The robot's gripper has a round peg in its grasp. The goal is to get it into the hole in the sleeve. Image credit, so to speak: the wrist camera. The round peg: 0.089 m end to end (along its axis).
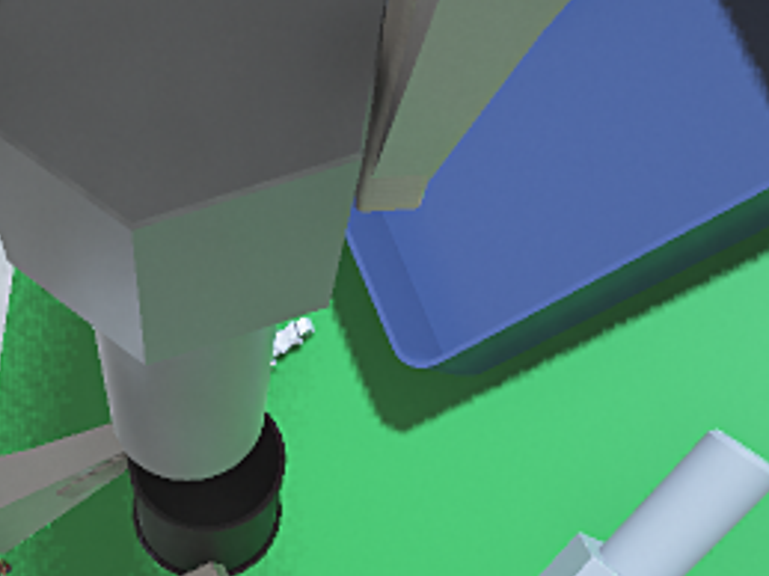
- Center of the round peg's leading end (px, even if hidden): (187, 414)
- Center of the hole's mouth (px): (206, 457)
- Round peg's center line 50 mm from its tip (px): (184, 258)
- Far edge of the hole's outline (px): (204, 391)
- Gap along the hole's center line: 12.0 mm
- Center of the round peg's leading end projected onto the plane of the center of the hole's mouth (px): (188, 439)

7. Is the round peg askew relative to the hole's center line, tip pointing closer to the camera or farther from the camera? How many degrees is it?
Closer, 2°

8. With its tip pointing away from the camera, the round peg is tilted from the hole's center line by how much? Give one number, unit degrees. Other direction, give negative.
-2

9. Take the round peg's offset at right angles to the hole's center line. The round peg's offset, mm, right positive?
-3.7 mm

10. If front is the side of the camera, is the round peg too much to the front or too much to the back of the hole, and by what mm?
Too much to the back, 4.2 mm.

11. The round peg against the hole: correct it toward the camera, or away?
toward the camera
